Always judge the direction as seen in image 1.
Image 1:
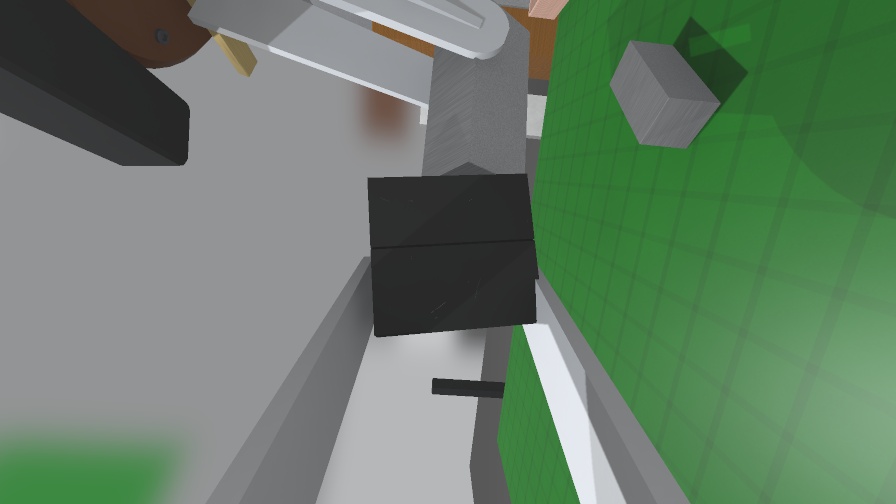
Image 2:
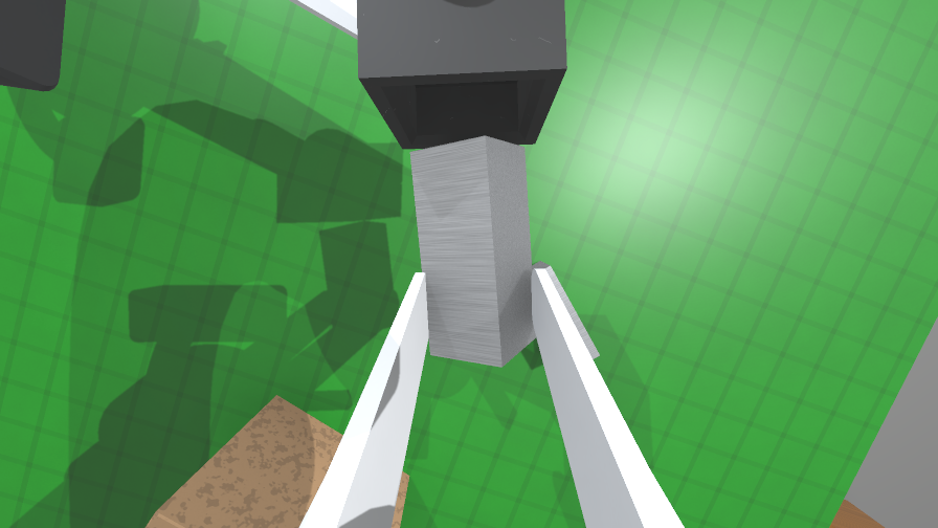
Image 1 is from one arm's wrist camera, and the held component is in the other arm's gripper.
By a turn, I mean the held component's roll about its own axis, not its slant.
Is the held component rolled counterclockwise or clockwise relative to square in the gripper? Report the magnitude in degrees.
31° clockwise

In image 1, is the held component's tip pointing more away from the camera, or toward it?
toward
